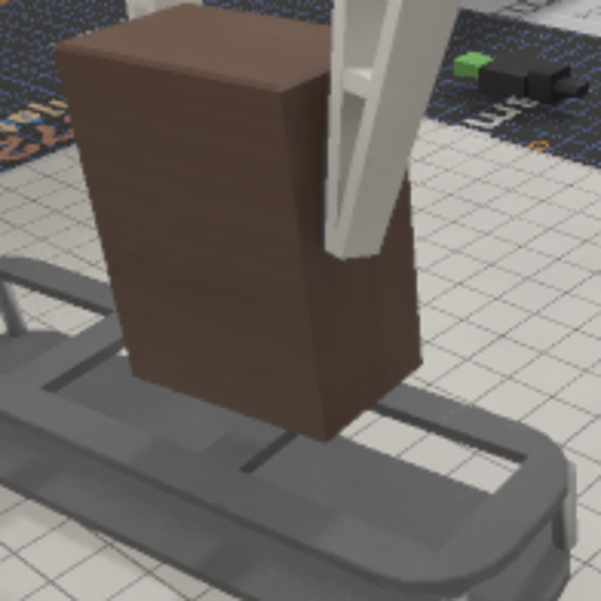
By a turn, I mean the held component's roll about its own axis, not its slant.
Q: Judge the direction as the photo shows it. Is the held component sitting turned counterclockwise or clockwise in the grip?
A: Counterclockwise
